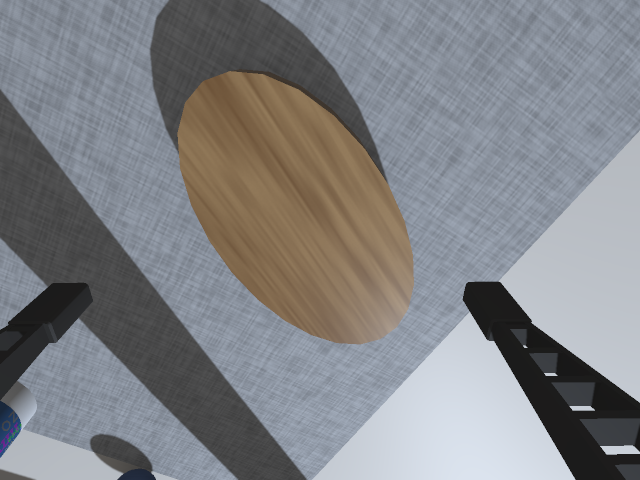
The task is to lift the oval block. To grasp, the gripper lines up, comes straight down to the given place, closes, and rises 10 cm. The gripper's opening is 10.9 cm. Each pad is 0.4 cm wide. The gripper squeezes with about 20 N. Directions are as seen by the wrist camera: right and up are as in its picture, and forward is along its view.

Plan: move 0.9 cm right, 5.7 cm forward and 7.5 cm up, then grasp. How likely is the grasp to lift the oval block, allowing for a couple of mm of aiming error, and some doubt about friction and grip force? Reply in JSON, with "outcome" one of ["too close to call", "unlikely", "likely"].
{"outcome": "unlikely"}

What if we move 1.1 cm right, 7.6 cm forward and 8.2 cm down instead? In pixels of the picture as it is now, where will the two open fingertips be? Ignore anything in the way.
(206, 437) and (427, 435)

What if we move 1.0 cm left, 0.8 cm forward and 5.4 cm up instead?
(75, 114) and (422, 116)

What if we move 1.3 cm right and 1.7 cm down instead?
(135, 351) and (506, 349)
